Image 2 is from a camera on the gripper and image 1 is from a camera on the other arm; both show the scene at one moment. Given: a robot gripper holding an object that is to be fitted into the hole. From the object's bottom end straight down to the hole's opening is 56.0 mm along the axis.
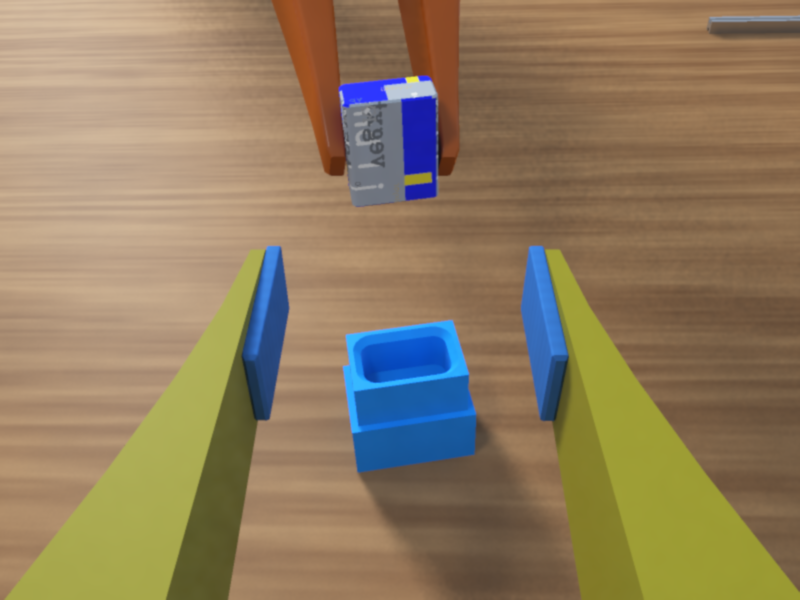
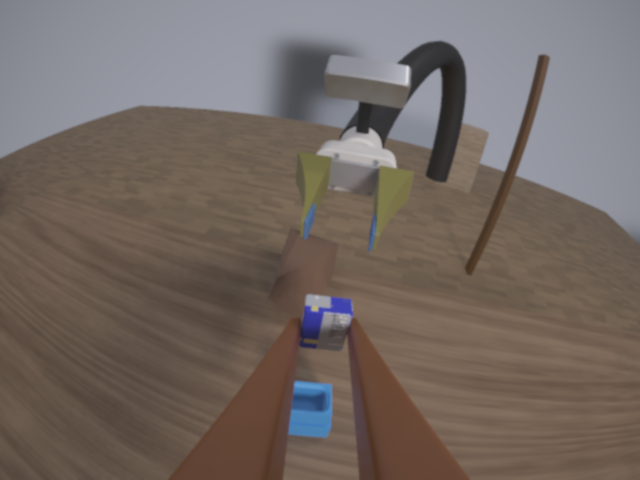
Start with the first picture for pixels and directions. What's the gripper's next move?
It's lined up and straight, so slide it straight in.

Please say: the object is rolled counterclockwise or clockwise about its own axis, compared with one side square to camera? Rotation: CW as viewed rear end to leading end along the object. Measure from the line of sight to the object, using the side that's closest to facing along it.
counterclockwise
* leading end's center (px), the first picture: (393,191)
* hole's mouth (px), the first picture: (405,354)
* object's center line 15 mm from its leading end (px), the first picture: (389,133)
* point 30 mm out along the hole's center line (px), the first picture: (401,272)
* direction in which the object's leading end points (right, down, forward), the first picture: [0.04, 0.74, 0.67]
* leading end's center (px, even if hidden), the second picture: (320,341)
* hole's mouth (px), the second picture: (305,397)
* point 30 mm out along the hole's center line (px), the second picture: (311,372)
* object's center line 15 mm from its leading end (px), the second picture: (325,320)
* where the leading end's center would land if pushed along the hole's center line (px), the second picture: (307,395)
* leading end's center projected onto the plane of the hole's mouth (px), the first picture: (402,357)

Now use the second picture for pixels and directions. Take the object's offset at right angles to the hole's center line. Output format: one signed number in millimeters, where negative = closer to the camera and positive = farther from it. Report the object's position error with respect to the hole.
1

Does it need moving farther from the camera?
No.

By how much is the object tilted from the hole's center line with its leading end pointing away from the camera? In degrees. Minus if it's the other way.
0.0
